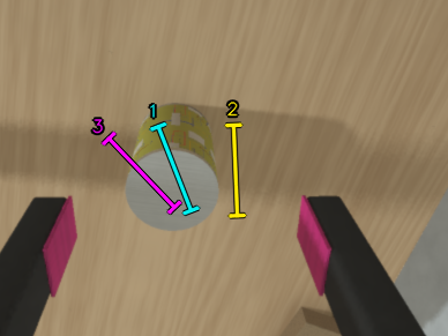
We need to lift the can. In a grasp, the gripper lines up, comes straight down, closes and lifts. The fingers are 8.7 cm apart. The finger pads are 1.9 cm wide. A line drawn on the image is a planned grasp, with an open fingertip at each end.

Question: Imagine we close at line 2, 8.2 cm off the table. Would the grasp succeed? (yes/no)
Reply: no
